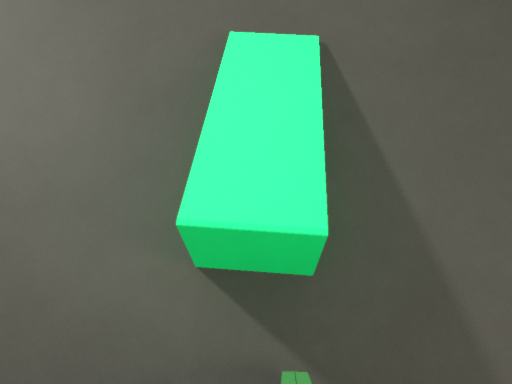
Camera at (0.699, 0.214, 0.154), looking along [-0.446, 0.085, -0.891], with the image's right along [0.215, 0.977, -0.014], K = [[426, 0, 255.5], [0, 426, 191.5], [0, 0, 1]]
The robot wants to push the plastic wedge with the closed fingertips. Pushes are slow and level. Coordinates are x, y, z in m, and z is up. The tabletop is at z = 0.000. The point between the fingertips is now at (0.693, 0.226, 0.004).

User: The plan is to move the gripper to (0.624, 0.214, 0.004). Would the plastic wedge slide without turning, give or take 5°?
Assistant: No.
